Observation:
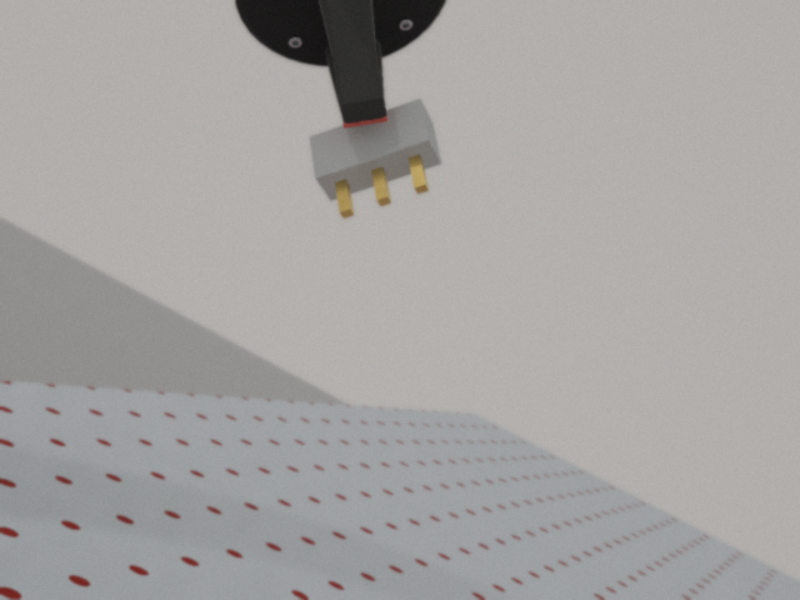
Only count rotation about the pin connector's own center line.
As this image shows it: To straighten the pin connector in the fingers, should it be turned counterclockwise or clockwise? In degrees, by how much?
15° clockwise
